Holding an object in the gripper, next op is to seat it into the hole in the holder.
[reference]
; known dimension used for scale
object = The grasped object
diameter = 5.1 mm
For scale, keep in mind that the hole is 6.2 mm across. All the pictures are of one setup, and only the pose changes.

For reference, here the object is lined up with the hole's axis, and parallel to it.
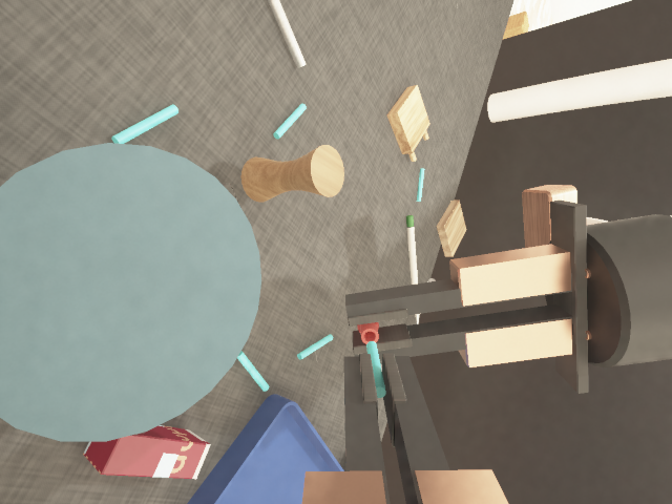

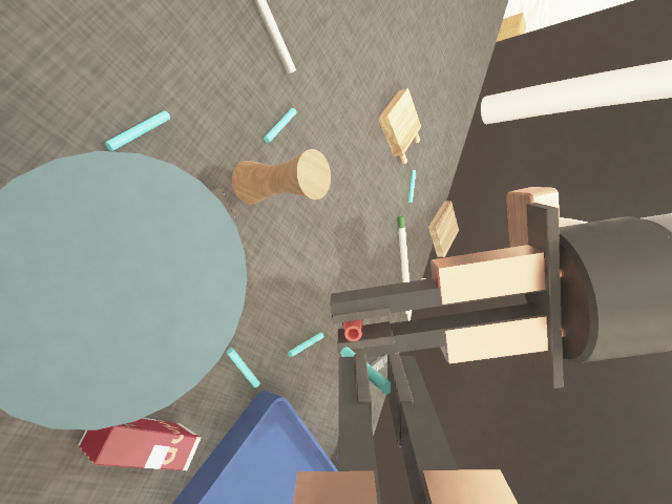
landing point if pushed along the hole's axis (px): [344, 333]

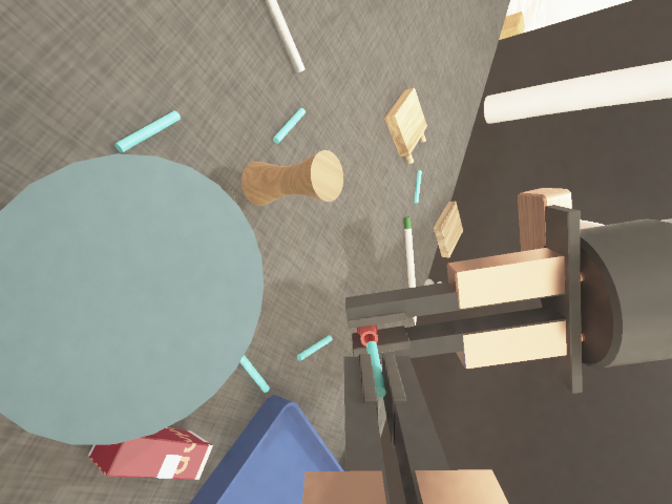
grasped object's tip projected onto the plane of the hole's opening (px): [369, 333]
